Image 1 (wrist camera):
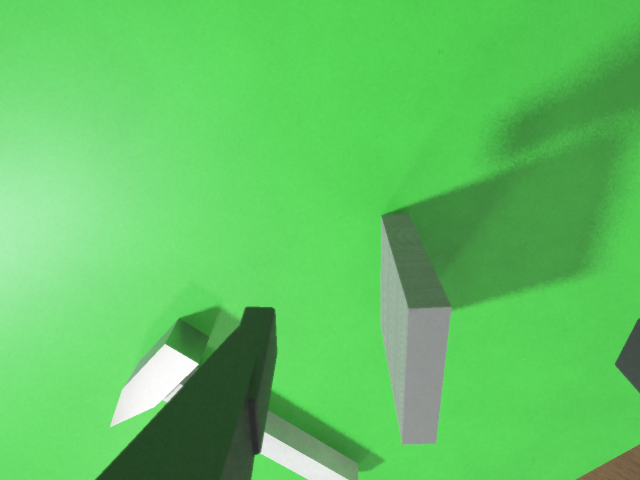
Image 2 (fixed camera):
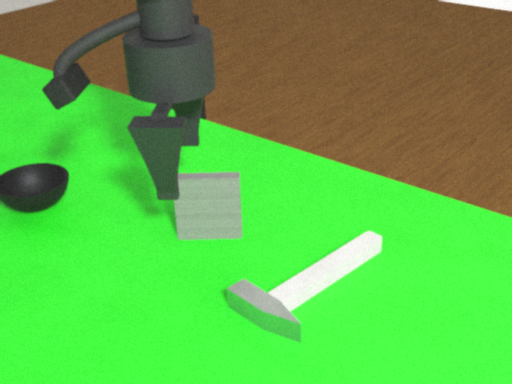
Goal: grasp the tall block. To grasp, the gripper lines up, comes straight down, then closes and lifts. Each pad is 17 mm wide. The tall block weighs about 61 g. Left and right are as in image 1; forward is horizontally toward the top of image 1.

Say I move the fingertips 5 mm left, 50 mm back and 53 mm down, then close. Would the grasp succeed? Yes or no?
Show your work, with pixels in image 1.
Open fingertips: (285, 336) and (503, 342)
Their height above the table: 25 mm
Way in: clear.
The fingers overlap it by 48 mm from their tips.
Width at the pads: 13 mm
Once gripped, the pads press on it head-on.
Weight: about 61 g
Center of mass: (405, 318), 23 mm horizontally from the middle of where it's gripped
The pads can hold that.
Answer: Yes

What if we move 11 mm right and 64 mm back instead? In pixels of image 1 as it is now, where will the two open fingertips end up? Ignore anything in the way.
(313, 457) and (592, 466)

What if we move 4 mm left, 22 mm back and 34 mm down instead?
(279, 317) and (538, 324)
